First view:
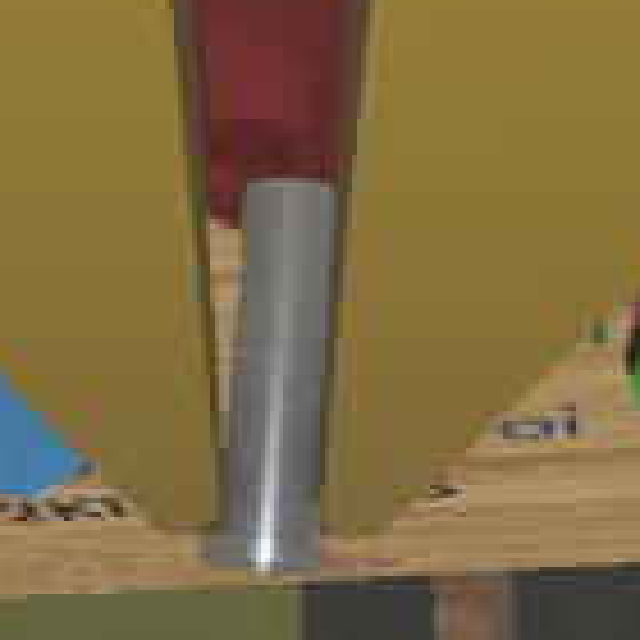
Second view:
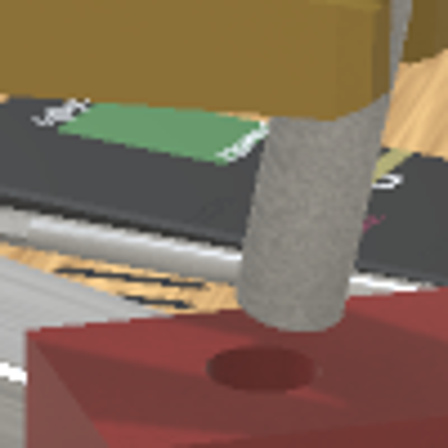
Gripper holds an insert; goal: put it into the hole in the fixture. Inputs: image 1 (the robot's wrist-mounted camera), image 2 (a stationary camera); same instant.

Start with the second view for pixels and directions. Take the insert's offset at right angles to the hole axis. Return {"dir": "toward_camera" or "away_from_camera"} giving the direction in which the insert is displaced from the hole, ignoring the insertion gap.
{"dir": "away_from_camera"}
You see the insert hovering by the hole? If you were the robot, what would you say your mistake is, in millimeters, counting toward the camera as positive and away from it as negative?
-3 mm
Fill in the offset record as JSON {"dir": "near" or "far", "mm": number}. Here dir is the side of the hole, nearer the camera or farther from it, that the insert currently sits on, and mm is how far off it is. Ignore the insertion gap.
{"dir": "far", "mm": 3}
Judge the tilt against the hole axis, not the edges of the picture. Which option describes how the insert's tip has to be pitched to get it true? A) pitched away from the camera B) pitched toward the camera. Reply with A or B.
B
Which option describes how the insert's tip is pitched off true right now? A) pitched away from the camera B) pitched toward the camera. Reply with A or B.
A
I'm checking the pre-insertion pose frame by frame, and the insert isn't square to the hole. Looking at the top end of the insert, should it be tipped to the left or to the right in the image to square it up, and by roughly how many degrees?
To the left, about 9°
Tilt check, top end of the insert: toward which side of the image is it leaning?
Right
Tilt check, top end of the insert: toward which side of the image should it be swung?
Left
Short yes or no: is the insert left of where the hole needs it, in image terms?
No
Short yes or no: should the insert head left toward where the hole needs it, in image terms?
Yes
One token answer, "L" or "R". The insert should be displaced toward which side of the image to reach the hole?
L
